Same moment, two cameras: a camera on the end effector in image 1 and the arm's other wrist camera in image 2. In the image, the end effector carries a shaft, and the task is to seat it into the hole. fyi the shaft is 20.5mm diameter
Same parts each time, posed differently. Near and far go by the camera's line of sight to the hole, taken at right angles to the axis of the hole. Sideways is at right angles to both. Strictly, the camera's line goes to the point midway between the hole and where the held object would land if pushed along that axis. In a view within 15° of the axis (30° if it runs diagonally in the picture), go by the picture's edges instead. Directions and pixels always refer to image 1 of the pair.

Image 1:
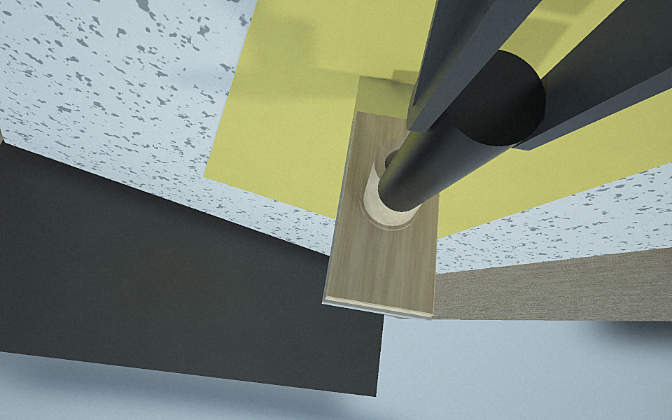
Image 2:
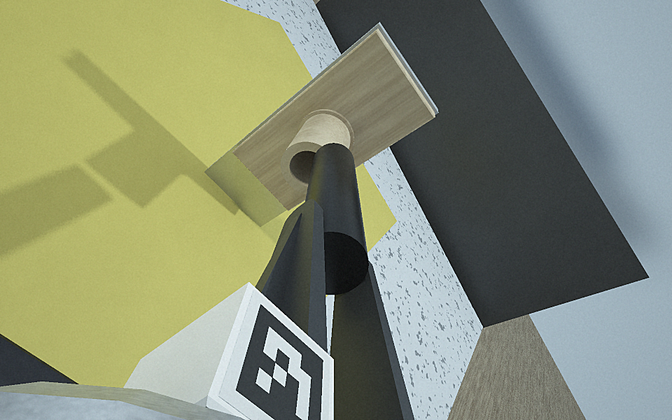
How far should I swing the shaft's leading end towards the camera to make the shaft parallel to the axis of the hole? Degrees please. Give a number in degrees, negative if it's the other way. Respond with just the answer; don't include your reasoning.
13
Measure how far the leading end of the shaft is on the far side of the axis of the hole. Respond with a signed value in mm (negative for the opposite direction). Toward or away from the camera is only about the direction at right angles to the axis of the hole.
-16
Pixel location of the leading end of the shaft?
[400, 189]

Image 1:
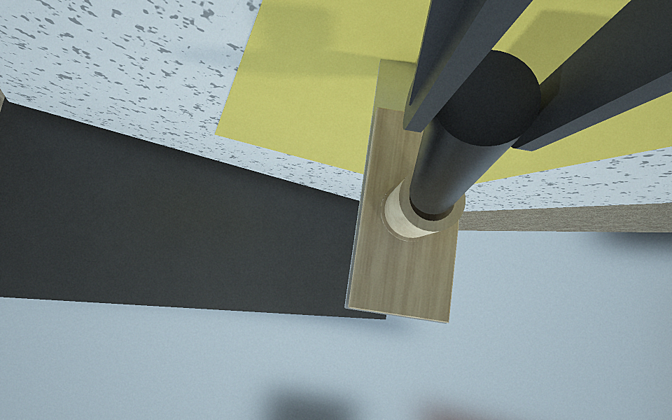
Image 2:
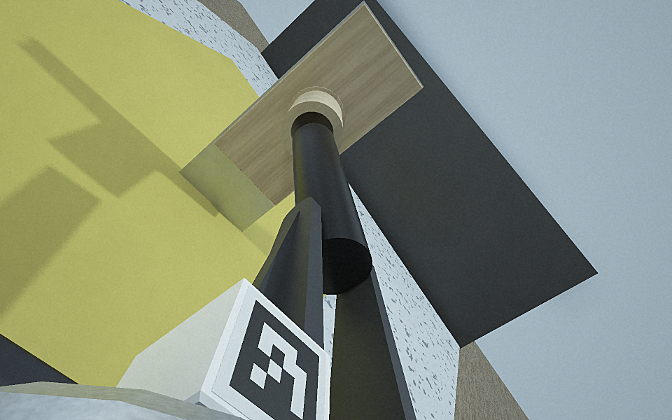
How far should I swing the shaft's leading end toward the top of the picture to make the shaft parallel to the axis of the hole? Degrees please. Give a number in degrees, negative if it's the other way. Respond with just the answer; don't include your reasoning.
1
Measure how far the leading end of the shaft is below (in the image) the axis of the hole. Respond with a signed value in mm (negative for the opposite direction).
-1
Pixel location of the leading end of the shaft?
[433, 191]

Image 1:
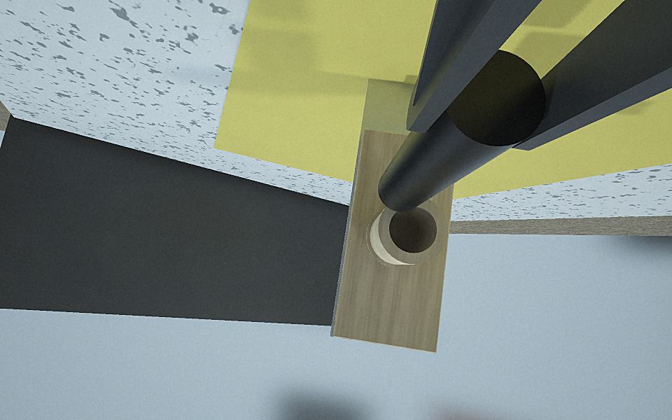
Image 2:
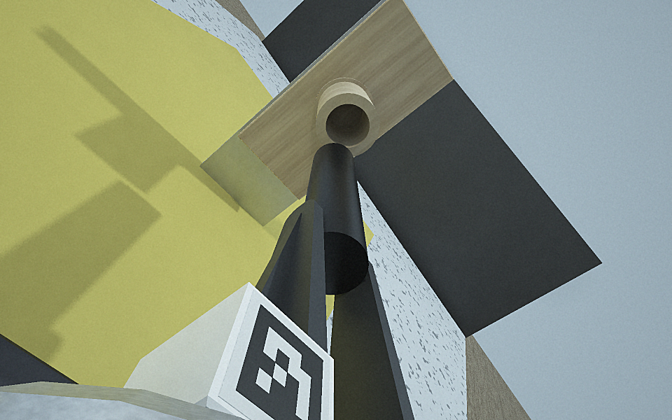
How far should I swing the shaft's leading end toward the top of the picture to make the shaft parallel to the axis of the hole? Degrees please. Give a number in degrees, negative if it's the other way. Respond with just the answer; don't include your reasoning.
0
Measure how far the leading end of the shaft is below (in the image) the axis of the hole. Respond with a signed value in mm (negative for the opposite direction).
-17
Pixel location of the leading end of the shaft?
[400, 189]

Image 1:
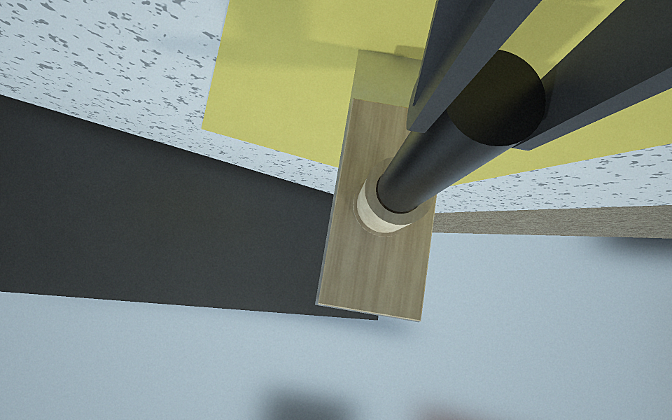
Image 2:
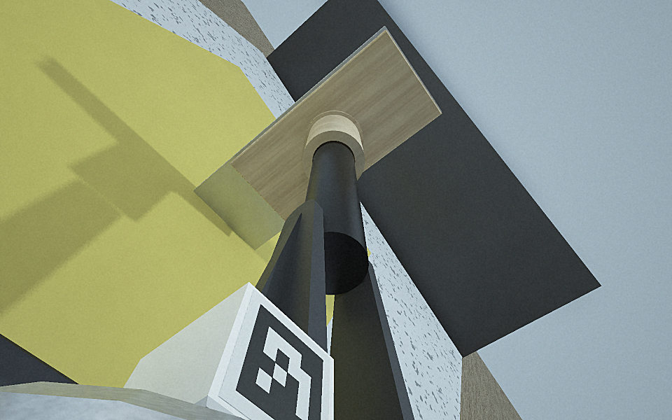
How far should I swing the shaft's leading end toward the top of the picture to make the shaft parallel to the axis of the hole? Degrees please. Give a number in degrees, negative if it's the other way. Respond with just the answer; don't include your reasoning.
0
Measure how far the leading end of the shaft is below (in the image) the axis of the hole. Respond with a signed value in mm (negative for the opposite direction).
0
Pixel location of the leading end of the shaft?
[400, 189]
